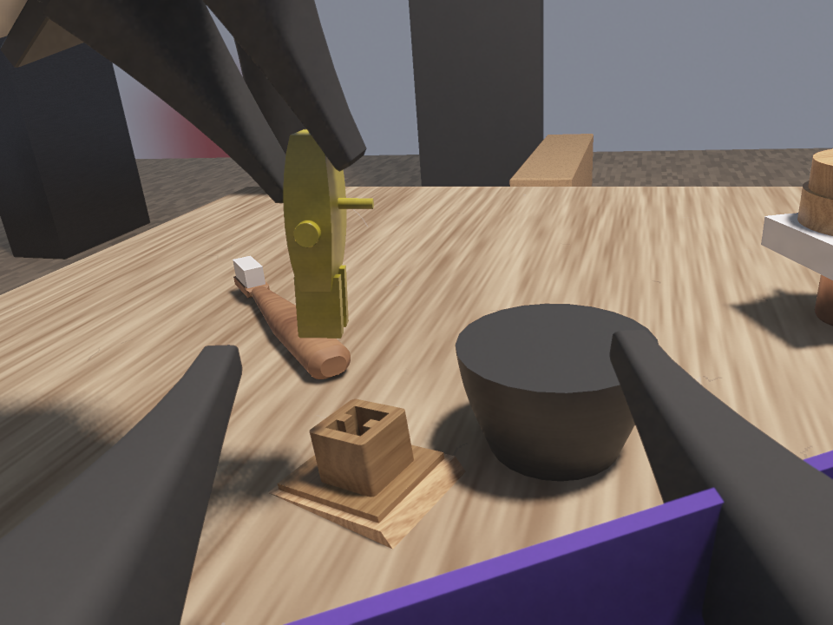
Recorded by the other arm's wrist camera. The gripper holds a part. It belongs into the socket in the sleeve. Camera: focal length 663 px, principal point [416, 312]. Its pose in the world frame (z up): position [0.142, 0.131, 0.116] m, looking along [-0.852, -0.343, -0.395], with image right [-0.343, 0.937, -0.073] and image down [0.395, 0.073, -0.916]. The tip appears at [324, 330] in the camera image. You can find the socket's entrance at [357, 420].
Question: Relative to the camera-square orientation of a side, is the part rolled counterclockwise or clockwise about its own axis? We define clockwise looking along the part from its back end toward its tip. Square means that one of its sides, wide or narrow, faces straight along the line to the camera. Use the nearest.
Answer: clockwise
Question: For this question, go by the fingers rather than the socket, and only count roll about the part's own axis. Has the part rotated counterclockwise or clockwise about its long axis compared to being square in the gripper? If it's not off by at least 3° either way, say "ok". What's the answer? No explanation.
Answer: counterclockwise
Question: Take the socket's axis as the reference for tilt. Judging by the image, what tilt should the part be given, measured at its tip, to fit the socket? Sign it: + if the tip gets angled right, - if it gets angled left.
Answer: 8.3°
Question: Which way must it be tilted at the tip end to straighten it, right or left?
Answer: right
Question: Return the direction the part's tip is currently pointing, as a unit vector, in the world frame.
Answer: [0.08, -0.04, -1.00]
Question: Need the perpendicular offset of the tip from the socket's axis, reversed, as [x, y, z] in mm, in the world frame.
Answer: [-1.2, 3.4, 0.3]
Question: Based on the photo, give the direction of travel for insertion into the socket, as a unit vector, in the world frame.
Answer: [0.02, 0.10, -1.00]
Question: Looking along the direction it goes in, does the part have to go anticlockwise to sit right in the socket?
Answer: No
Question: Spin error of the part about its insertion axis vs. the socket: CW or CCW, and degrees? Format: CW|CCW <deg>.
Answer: CCW 31.5
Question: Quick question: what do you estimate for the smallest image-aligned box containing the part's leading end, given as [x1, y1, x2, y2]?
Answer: [300, 323, 346, 338]
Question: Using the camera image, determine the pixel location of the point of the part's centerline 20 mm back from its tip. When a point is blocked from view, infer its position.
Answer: [319, 255]
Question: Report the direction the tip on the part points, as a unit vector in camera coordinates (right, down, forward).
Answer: [0.01, 0.94, 0.34]
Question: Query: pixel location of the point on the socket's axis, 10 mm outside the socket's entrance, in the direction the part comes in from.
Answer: [350, 387]
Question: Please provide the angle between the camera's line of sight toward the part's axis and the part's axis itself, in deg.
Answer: 68.7
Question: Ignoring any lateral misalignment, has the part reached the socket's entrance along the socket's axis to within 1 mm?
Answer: no
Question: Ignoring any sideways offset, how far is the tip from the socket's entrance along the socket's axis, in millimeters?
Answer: 27 mm
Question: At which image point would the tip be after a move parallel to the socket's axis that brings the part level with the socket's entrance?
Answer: [344, 422]
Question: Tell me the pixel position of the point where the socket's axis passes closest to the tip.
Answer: [338, 328]
